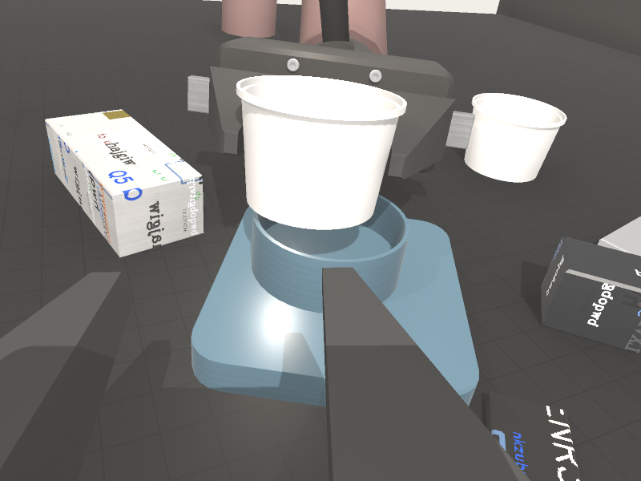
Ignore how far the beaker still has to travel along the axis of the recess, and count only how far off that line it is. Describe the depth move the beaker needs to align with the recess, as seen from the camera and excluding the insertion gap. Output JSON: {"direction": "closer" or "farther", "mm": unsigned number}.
{"direction": "closer", "mm": 2.4}
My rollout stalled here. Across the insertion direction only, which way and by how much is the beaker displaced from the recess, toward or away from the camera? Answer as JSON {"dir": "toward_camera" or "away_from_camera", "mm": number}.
{"dir": "away_from_camera", "mm": 2.4}
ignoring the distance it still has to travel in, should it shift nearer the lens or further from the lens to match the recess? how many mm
nearer the lens, 2.4 mm
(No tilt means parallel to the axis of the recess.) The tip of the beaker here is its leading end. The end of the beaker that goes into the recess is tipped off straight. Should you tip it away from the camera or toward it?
away
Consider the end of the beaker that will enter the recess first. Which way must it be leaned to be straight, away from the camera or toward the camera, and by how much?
Away from the camera, 6°
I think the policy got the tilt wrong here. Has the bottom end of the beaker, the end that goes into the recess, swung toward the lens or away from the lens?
toward
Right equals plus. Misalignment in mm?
-7.6 mm
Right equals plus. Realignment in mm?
7.6 mm
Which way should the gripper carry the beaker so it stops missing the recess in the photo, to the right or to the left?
It should carry it to the right.
